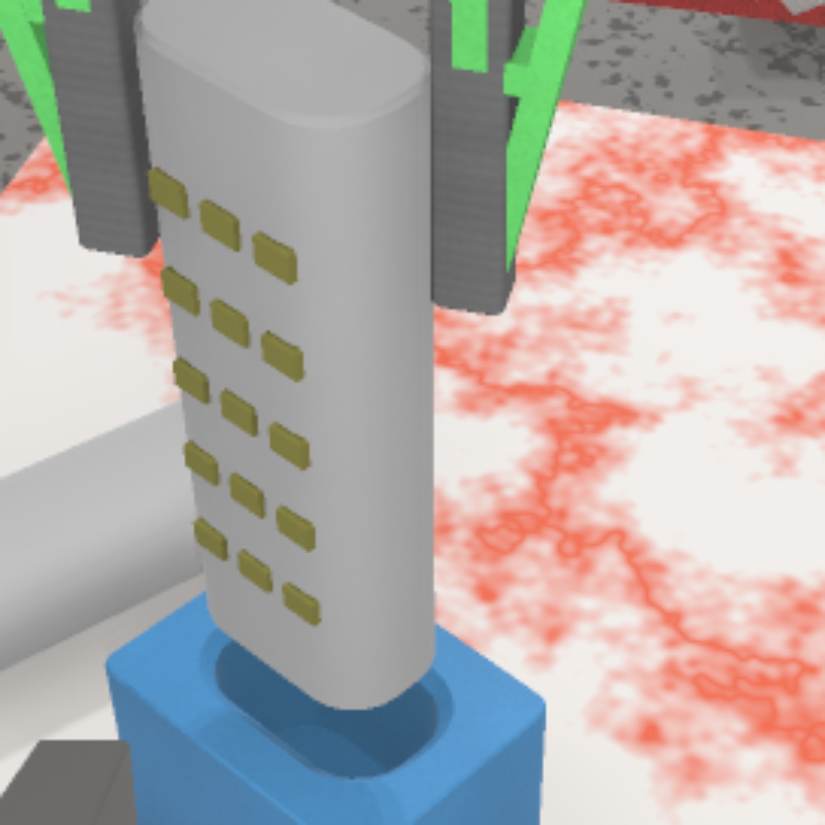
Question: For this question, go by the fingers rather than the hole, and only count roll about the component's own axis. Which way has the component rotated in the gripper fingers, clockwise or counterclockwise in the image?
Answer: Clockwise

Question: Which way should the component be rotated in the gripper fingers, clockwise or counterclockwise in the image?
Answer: Counterclockwise
